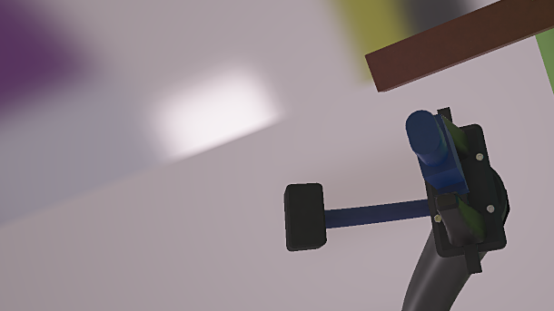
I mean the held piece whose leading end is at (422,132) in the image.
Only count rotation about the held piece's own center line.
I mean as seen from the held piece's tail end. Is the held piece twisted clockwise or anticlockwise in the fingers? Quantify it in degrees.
Clockwise, 6°
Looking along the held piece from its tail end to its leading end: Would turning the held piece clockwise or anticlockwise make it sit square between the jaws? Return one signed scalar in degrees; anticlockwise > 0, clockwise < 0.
6
